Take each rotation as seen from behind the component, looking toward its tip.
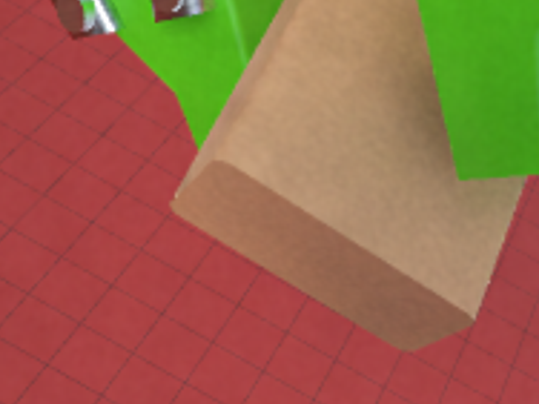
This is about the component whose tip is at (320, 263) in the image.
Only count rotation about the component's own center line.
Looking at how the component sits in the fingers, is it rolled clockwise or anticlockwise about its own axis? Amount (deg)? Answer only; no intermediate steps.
27 degrees clockwise

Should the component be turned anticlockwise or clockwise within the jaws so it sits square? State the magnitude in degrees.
27 degrees anticlockwise
